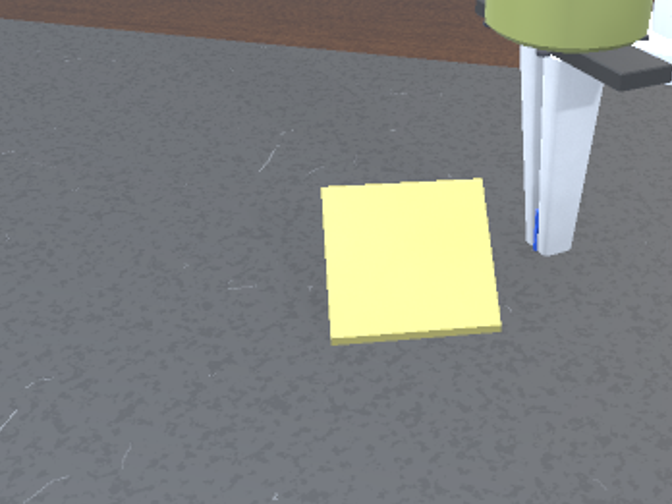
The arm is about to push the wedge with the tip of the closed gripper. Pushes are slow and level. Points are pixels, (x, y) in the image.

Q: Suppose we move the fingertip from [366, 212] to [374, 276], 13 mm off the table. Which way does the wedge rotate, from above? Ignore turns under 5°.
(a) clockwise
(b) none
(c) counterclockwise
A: c
